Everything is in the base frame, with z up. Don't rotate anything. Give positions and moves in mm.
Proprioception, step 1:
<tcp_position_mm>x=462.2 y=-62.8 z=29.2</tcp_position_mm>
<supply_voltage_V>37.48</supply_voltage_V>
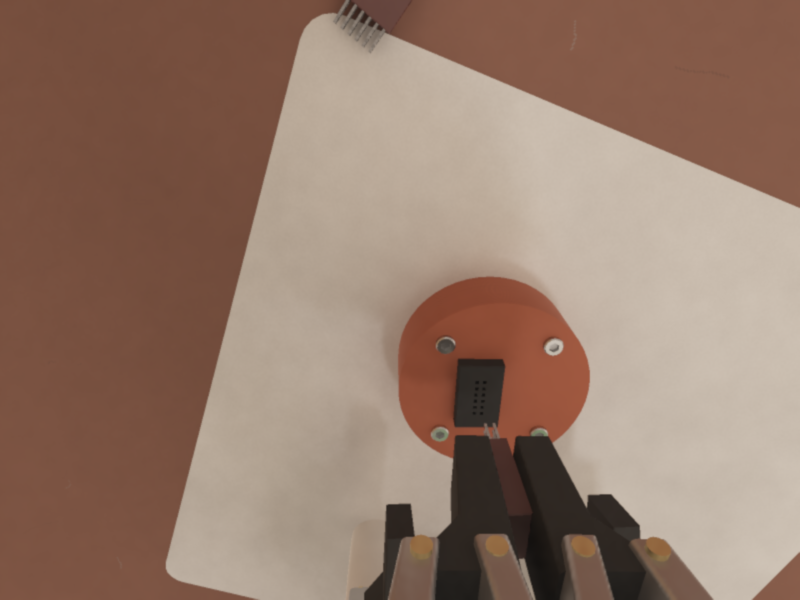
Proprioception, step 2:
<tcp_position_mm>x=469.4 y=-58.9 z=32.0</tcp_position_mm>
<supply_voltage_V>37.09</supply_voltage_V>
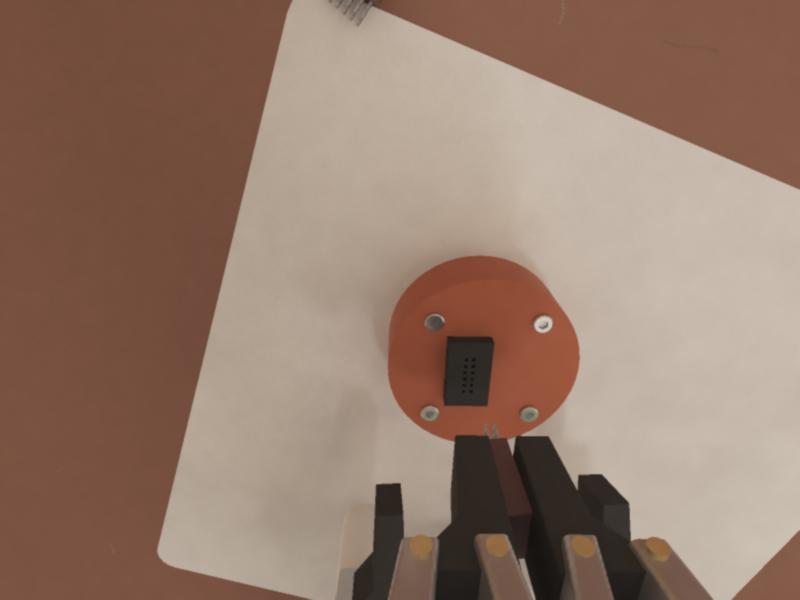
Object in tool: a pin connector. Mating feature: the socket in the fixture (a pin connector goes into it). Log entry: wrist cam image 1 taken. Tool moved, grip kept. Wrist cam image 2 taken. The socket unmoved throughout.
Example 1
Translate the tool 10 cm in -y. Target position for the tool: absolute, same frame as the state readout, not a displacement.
x=469.4 y=-158.9 z=32.0
